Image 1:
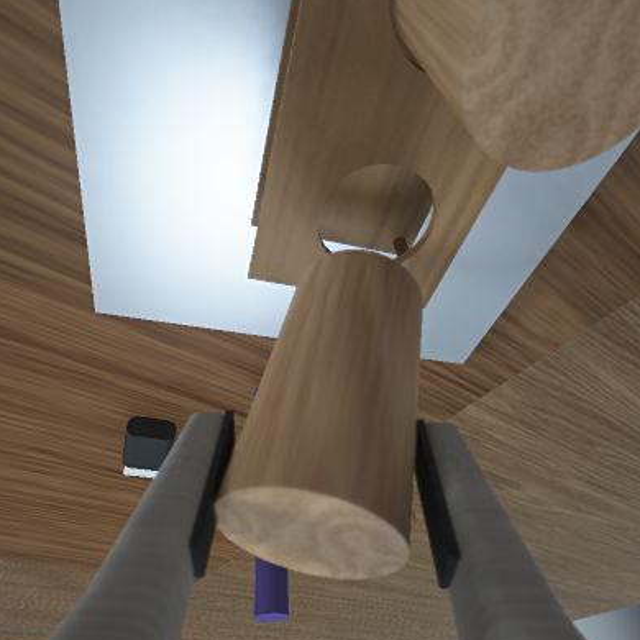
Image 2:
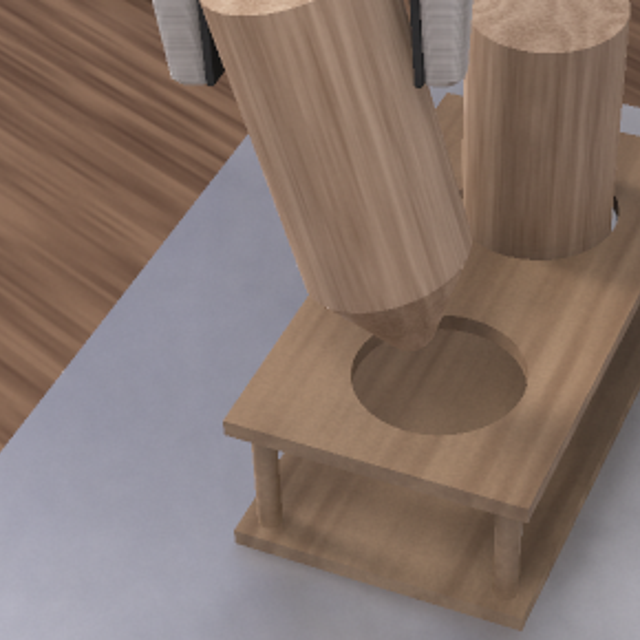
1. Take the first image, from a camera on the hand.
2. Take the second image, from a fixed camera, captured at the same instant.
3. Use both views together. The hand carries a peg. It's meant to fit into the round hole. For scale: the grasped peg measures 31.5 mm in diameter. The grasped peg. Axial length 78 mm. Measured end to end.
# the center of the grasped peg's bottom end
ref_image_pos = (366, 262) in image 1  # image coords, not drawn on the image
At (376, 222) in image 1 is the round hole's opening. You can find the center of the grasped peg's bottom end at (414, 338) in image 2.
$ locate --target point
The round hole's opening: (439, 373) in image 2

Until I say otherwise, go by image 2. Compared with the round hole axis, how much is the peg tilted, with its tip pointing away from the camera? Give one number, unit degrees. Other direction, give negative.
-4
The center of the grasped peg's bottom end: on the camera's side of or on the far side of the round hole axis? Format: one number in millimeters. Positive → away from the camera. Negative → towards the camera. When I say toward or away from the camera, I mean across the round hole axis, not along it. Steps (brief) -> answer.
Image 2: tip at (414, 338), round hole at (439, 373)
Image 1: tip at (366, 262), round hole at (376, 222)
Let g be the gap along the axis, d the offset away from image 2's camera, and s the offset to the right in image 2
s ≈ -4.7 mm
In image 2 it looks 6.5 mm out along the axis: 0.74 g + 0.68 d + 0.01 s = 6.5
In image 1 it looks 9.1 mm out along the axis: 0.55 g - 0.82 d + 0.19 s = 9.1
Solving: g = 12.4 mm, d = -3.9 mm
=> -3.9
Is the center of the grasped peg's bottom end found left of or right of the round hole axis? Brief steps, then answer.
Tip at (414, 338), round hole at (439, 373)
Gap along the axis ≈ 12.4 mm
Pushed straight in, it lands at (414, 387)
Its miss has a component of 24.8 px left
Scale that way ≈ 5.23 px/mm
Offset = 24.8 / 5.23 = 4.7 mm
=> left
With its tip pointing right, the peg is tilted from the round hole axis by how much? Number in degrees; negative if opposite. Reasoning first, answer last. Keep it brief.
Tip at (414, 338)
50 mm back along its center line: (338, 111)
If it were straight, that would be at (413, 113)
The difference has a component of 75.1 px left
At about 5.93 px/mm, that's 75.1 / 5.93 = 12.7 mm
Its back end leans asin(12.7 / 50) = 15° that way, so its tip points right
=> 15
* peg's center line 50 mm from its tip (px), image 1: (337, 401)
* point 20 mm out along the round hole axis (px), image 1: (388, 264)
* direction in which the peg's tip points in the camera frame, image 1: [0.20, -0.71, 0.68]
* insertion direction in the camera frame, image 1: [-0.06, -0.74, 0.67]
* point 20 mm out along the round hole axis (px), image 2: (439, 293)
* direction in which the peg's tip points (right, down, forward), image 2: [0.28, 0.70, 0.65]
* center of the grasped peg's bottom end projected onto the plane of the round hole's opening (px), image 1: (360, 236)
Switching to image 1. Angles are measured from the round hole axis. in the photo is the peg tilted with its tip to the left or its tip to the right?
right
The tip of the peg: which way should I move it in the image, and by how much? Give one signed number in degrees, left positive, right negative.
14°
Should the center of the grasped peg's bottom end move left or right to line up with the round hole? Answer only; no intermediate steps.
right
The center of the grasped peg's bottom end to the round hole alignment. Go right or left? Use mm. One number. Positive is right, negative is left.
5.4
